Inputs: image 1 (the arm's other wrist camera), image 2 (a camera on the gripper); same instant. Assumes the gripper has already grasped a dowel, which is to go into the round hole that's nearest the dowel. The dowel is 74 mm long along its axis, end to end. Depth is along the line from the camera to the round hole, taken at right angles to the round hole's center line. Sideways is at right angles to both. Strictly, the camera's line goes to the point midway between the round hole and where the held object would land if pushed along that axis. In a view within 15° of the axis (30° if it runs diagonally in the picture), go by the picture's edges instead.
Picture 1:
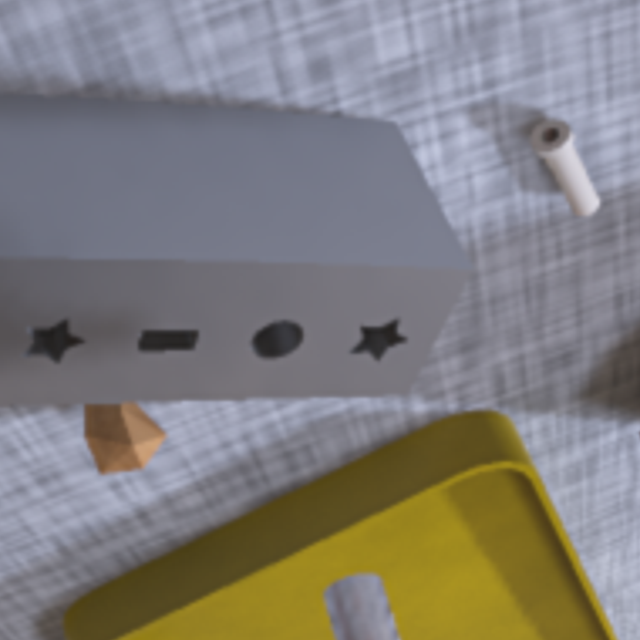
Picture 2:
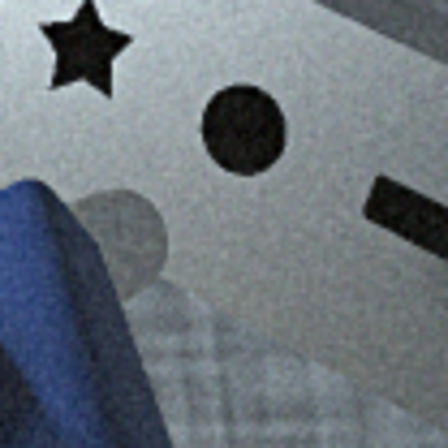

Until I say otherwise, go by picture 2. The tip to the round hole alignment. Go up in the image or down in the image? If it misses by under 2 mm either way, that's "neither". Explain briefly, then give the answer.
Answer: Tip at [118, 241], round hole at [243, 129]
Gap along the axis ≈ 49.2 mm
Pushed straight in, it lands at [267, 170]
Its miss has a component of 46.8 px down in the image
Scale that way ≈ 10.49 px/mm
Offset = 46.8 / 10.49 = 4.5 mm
Answer: up
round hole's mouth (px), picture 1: [277, 340]
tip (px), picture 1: [352, 589]
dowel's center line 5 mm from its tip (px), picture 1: [362, 621]
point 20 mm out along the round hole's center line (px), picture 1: [311, 435]
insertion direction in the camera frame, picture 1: [-0.35, -0.77, 0.53]
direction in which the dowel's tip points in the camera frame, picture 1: [-0.29, -0.81, 0.51]
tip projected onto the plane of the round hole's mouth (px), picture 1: [260, 329]
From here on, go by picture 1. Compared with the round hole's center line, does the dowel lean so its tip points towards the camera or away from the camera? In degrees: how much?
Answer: 2° towards
